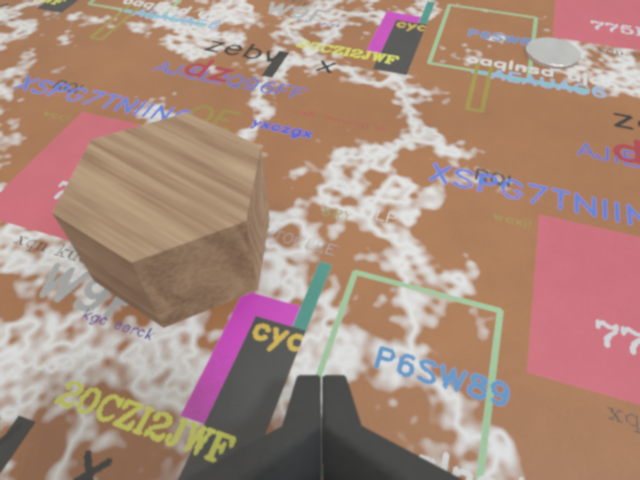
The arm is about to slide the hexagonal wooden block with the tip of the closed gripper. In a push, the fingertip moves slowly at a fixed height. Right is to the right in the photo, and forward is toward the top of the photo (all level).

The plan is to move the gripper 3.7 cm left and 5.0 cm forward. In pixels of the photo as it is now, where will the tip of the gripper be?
(190, 242)

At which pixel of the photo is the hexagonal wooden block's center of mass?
(175, 215)

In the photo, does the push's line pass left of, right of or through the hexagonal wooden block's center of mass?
Through it

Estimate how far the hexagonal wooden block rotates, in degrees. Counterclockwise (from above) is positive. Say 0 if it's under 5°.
0
